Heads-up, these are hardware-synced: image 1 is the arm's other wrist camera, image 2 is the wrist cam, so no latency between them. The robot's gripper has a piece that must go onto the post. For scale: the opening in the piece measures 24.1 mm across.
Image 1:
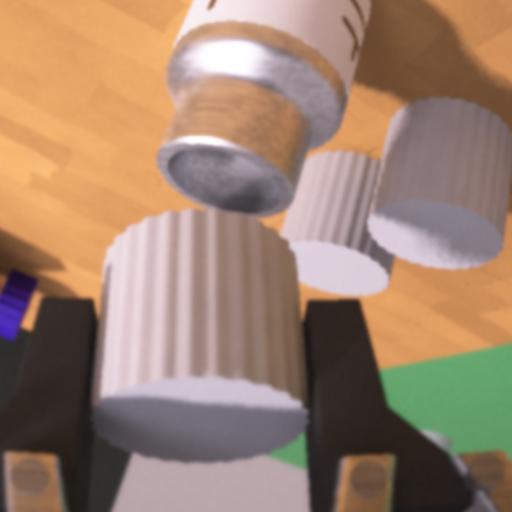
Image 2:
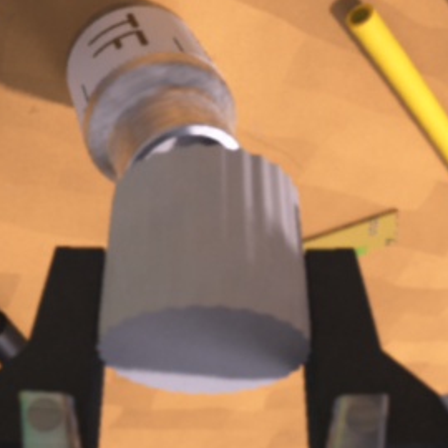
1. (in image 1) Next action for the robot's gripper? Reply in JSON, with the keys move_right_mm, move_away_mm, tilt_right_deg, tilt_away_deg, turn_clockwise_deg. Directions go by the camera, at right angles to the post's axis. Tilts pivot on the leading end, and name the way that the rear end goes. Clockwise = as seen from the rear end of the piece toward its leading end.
{"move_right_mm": -1.1, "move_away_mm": -4.4, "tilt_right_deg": -15, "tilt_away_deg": 16, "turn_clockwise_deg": 0}
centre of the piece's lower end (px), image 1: [200, 270]
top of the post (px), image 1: [223, 182]
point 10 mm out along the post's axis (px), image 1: [204, 237]
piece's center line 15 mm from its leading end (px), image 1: [200, 355]
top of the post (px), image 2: [185, 178]
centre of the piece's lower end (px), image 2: [205, 206]
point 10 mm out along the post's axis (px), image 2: [202, 212]
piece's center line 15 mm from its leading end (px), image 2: [204, 287]
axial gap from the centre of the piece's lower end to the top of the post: 13.5 mm
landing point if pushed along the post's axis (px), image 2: [182, 158]
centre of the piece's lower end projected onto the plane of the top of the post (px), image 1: [226, 196]
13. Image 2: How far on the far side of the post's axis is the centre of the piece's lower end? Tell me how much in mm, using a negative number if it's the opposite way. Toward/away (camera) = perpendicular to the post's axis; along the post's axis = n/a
-4.4
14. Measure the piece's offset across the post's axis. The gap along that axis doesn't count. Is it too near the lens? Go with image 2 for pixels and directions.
Yes
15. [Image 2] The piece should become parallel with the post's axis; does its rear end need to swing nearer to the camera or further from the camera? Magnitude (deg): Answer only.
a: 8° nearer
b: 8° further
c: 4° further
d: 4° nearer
a
